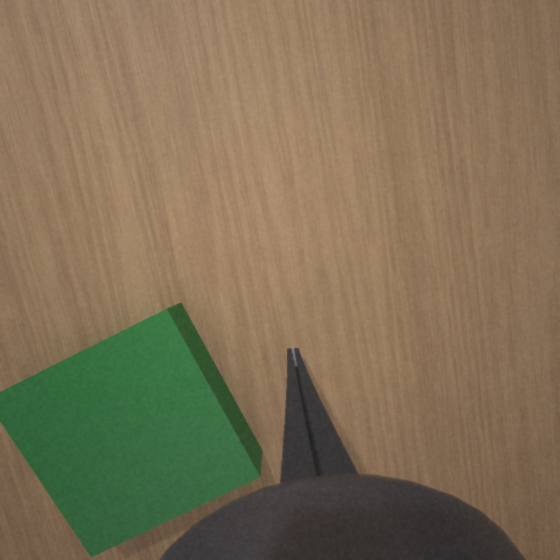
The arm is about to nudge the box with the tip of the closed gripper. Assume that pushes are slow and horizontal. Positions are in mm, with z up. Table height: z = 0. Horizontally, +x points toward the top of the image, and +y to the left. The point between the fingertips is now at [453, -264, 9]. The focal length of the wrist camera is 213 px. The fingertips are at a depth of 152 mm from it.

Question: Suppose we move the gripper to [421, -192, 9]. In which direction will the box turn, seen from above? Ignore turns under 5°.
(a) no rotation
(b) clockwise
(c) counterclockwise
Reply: a

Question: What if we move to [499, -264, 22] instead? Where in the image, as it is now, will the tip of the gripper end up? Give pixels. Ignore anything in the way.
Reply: [294, 292]

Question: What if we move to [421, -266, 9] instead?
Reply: [296, 394]
